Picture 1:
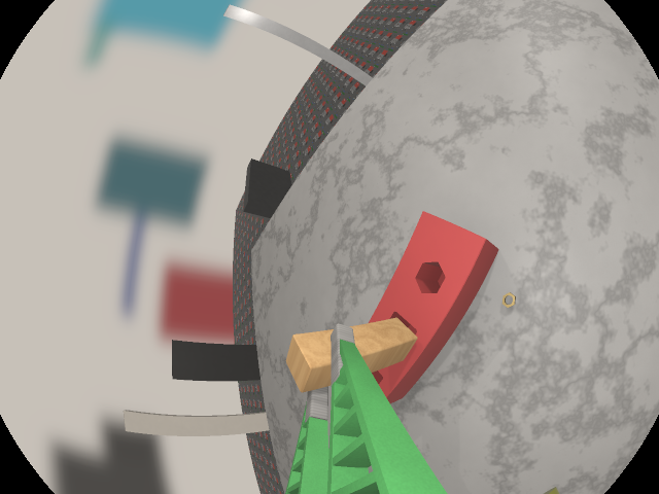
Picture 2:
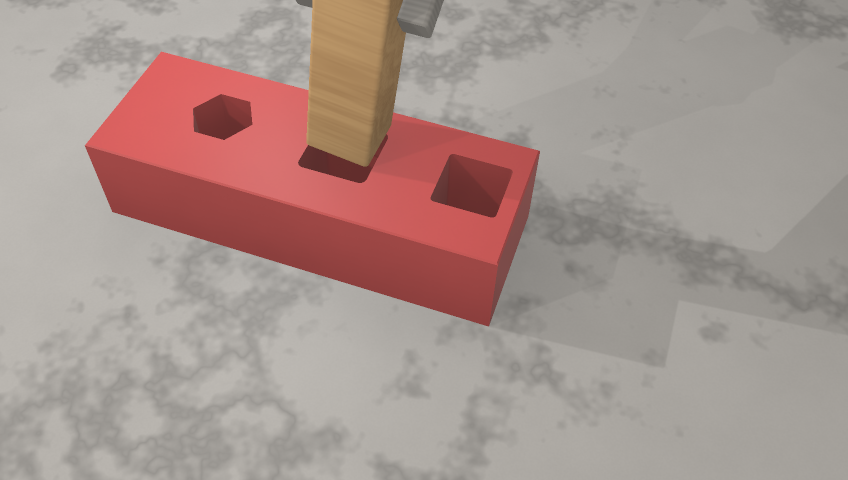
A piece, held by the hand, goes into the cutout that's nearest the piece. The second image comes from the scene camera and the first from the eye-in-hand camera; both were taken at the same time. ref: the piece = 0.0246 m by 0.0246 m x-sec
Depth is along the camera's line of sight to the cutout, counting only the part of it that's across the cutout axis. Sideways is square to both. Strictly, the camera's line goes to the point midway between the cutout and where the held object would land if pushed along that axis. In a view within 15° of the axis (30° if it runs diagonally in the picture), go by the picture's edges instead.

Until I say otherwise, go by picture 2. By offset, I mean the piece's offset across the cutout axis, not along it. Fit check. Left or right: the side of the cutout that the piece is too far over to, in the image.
Right

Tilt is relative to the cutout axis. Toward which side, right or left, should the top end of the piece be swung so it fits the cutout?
left

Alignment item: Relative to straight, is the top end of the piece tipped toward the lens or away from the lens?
The top end is tipped 3.2° toward the lens.

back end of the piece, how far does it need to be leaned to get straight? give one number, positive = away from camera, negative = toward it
+3.2°

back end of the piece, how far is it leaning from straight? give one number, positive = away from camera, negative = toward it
-3.2°

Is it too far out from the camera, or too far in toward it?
Too far out from the camera, 5 mm.

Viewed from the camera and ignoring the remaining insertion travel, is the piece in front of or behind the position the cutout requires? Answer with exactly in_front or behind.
behind
